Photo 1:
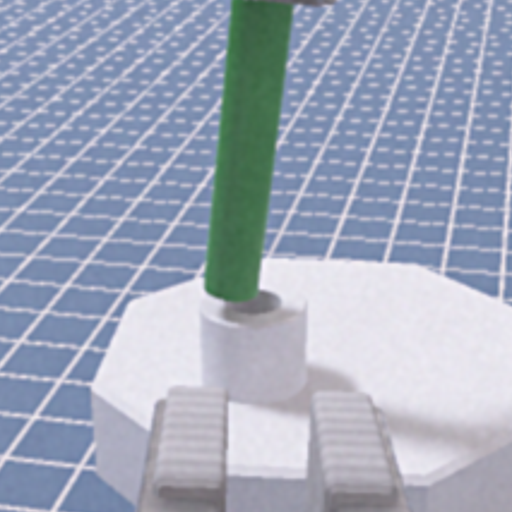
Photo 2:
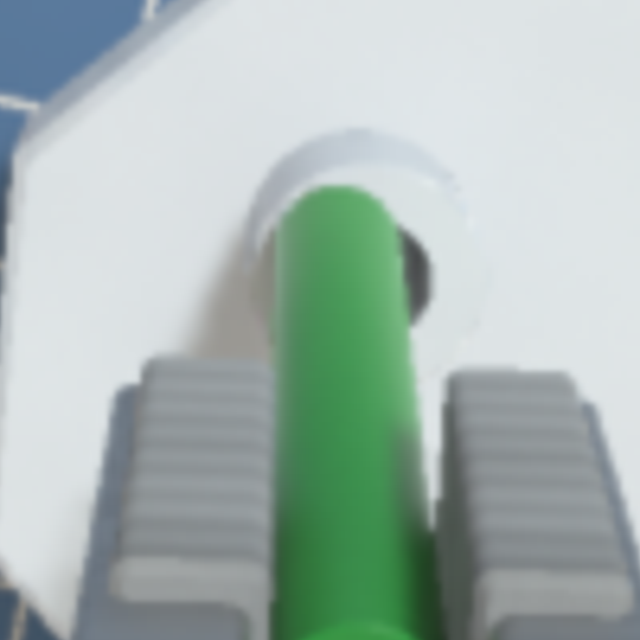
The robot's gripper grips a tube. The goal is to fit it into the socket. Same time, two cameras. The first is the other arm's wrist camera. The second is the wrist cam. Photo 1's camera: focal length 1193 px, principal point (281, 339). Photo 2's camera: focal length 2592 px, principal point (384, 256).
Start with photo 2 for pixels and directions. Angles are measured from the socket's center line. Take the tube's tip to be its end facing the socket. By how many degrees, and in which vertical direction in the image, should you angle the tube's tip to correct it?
6° down

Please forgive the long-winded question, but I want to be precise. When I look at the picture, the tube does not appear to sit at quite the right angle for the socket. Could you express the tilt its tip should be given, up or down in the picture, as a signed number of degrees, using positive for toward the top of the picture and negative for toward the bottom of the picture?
-6°

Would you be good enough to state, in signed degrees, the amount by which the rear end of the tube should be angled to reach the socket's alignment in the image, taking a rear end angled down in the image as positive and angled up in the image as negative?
-6°

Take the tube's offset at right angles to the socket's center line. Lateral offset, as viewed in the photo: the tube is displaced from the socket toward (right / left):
Left

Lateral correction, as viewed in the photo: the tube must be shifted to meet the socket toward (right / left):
Right

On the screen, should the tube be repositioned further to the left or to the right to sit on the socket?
It should be repositioned further to the right.

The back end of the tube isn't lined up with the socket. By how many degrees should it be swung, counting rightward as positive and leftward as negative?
+2°

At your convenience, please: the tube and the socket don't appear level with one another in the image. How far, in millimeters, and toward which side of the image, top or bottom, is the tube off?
Toward the top, 3.1 mm

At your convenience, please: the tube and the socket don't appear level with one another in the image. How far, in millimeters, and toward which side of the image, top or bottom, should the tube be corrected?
Toward the bottom, 3.1 mm

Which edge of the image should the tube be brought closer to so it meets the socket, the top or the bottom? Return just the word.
bottom
